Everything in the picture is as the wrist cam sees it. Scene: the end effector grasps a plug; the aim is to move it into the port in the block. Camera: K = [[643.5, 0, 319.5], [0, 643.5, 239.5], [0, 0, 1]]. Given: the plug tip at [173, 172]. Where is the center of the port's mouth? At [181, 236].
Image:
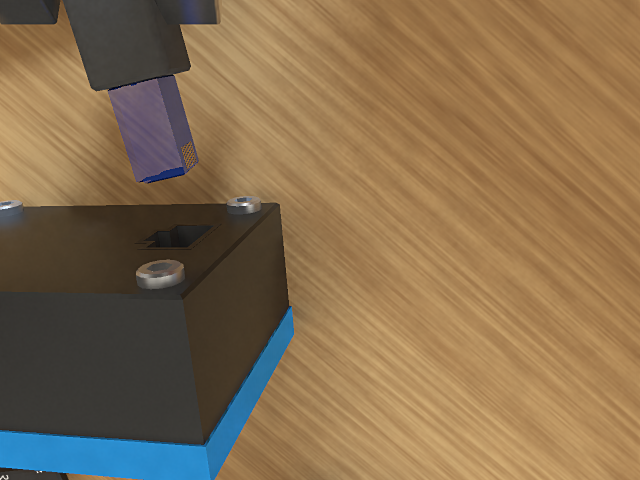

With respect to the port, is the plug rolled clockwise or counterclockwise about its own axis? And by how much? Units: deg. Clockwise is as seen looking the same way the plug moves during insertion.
11.9° counterclockwise

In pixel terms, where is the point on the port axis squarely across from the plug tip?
[172, 171]

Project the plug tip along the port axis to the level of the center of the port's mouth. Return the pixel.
[182, 238]

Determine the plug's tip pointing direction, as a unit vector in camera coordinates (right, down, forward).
[0.23, 0.93, 0.27]

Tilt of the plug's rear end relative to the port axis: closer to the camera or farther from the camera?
Farther

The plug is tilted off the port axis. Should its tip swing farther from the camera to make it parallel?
Yes

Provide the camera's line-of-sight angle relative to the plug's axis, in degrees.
83.0

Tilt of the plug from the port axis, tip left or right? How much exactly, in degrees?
8.4° right

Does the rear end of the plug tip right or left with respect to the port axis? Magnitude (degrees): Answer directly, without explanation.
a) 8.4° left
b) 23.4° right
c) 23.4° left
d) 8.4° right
a

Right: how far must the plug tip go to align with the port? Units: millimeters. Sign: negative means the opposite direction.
-0.1
